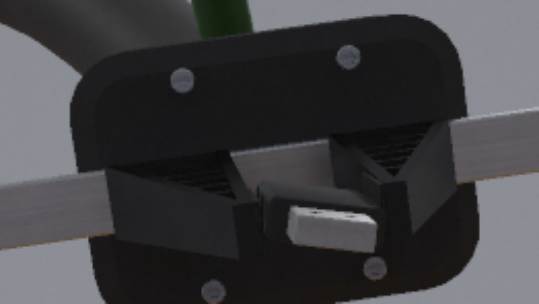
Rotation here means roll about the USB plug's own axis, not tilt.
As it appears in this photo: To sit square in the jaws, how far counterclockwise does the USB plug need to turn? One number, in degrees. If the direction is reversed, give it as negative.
14.7
